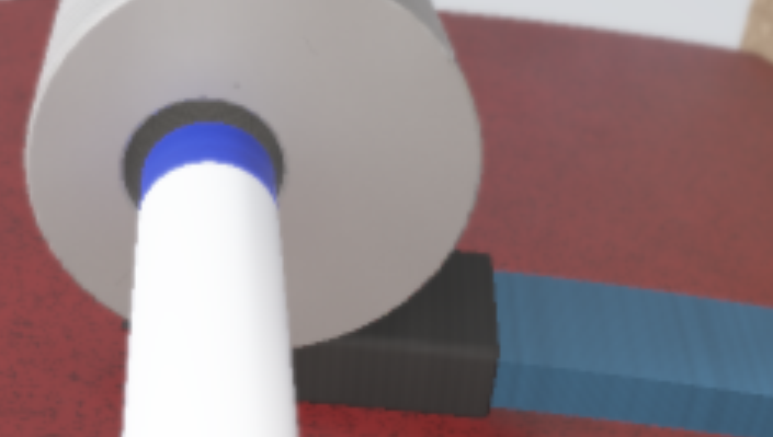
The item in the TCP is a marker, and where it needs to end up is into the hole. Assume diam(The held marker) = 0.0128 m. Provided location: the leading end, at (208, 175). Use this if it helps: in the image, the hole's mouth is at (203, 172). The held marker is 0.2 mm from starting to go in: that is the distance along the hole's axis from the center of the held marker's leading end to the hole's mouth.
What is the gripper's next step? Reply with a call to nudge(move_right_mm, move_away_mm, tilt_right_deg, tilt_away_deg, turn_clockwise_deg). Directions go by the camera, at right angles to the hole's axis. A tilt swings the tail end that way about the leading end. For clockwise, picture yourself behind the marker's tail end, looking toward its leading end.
nudge(-0.5, -0.2, 0, 0, 0)
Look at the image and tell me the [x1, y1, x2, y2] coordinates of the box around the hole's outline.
[123, 102, 283, 239]
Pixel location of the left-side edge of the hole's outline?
(122, 173)
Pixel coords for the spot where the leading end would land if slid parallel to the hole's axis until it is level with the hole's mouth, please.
(208, 174)
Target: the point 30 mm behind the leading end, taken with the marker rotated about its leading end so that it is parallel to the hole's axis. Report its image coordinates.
(210, 352)
